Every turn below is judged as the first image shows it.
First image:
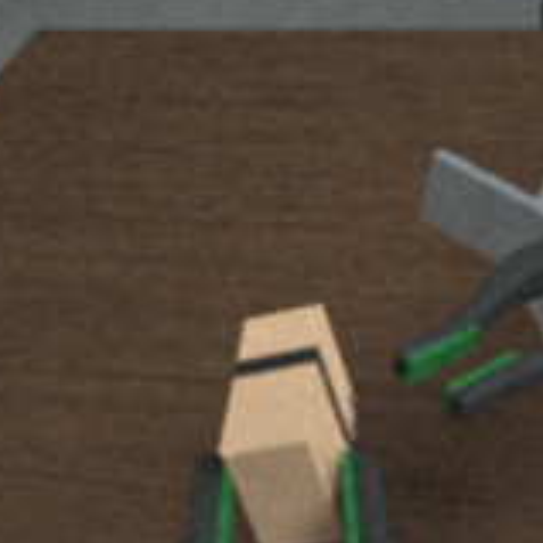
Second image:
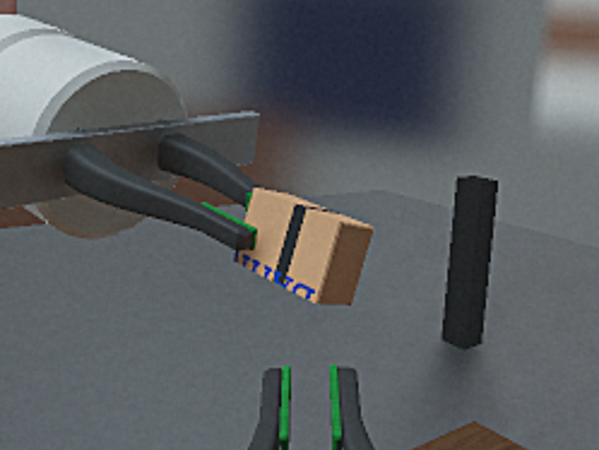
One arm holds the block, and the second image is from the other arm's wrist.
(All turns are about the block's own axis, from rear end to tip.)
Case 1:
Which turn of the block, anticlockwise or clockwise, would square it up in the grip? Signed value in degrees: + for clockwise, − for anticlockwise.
17

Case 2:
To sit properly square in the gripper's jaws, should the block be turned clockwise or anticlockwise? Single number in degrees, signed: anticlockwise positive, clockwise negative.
-17
